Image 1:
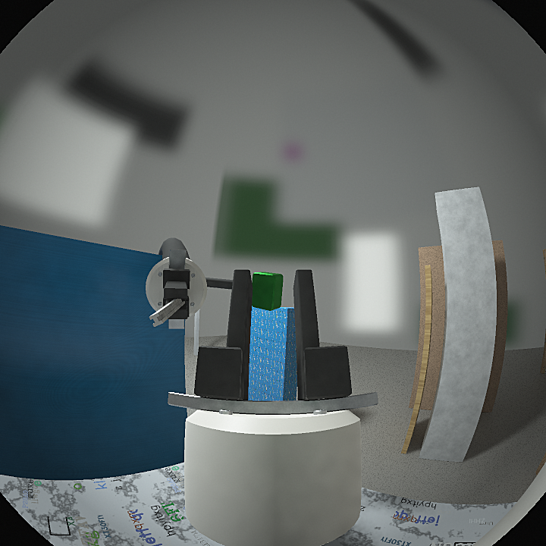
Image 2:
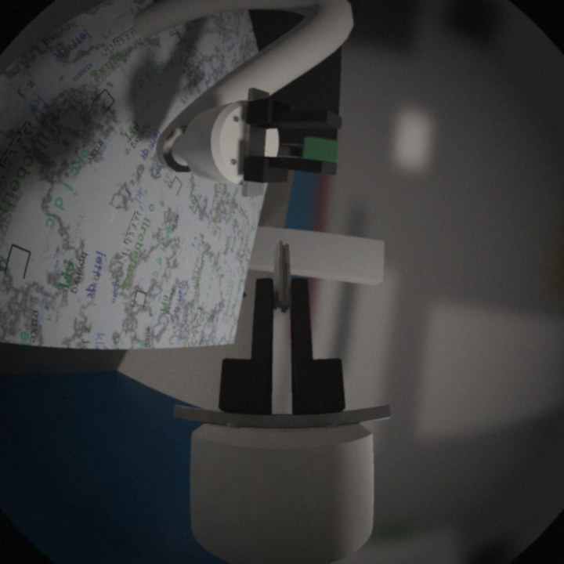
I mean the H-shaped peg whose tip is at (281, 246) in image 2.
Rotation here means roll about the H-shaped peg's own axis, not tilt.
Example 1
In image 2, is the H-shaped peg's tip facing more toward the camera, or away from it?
Away
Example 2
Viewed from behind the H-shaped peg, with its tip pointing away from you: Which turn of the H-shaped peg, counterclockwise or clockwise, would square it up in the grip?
Counterclockwise
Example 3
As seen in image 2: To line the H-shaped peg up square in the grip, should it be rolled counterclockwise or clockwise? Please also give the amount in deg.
Counterclockwise, 28°
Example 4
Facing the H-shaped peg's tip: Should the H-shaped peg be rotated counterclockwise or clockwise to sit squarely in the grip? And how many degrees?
Clockwise, 28°
